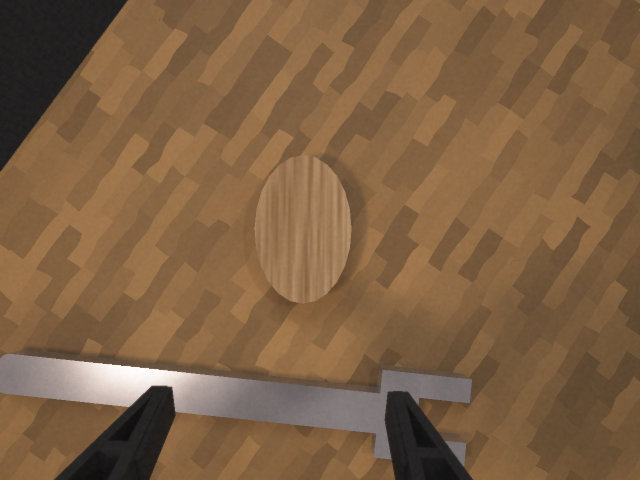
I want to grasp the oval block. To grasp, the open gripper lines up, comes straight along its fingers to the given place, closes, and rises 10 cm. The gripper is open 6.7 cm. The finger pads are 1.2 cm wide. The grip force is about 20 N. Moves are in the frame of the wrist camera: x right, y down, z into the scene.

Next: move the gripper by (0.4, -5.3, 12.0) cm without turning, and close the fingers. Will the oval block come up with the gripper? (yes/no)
yes
